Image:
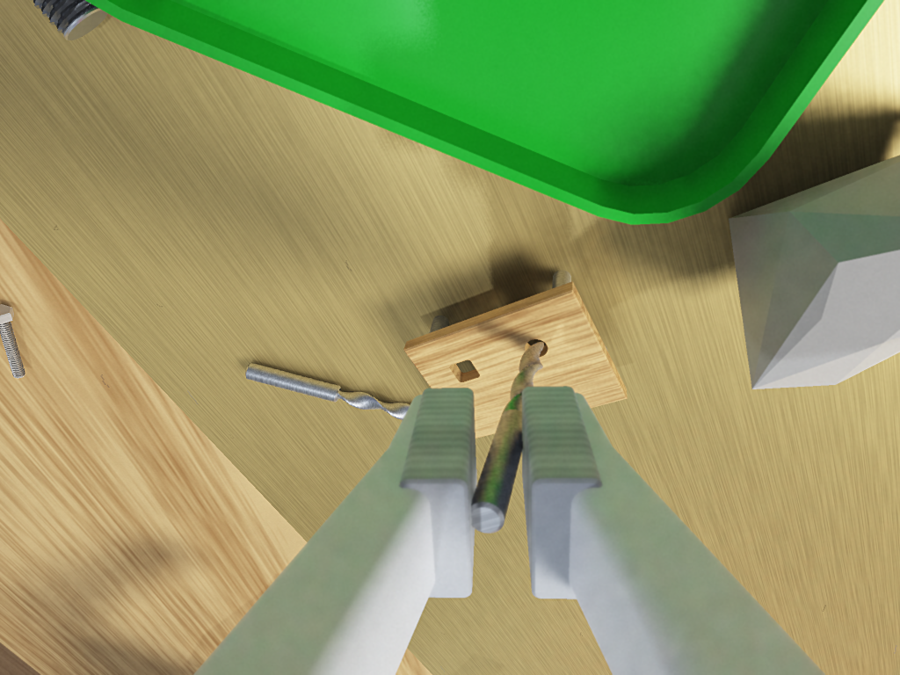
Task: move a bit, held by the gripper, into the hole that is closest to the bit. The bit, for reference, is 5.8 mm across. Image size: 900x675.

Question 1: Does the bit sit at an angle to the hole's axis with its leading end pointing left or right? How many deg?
Right, 4°

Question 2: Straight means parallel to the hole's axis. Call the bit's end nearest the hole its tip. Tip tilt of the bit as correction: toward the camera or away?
As correction, the tip should be tilted 16° toward the camera.

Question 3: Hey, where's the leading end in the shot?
[535, 349]

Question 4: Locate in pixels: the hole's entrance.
[536, 348]

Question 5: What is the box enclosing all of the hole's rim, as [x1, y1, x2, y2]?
[524, 339, 547, 357]

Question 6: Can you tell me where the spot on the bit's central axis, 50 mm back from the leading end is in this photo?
[506, 449]

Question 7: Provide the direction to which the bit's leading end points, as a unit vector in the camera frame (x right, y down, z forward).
[0.23, -0.35, 0.91]

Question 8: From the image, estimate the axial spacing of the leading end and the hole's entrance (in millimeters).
2 mm

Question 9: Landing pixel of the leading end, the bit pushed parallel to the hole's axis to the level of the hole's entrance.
[536, 345]
